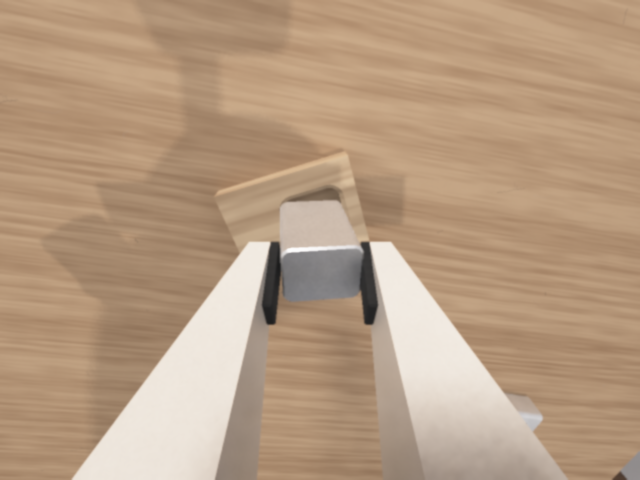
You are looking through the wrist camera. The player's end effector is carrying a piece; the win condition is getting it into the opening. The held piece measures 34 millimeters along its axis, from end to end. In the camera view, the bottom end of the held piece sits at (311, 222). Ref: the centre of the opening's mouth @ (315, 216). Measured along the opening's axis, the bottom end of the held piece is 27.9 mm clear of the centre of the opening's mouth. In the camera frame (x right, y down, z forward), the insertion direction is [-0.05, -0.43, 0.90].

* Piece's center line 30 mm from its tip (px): (321, 268)
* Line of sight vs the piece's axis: 26°
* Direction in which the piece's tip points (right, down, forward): [-0.12, -0.47, 0.88]
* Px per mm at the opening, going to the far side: 2.1
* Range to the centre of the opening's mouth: 14.4 cm
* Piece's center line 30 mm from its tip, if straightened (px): (314, 264)
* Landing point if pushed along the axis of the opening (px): (309, 198)

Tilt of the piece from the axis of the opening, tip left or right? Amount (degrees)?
Left, 3°

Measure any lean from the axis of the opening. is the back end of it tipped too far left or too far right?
right

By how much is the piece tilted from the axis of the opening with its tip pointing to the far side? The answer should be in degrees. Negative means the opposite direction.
-3

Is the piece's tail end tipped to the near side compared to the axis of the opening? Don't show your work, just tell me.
No

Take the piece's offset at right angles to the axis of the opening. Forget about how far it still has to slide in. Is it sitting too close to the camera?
Yes

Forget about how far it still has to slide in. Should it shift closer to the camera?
No

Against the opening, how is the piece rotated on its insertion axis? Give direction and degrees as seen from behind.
Clockwise 17°
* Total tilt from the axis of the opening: 4°
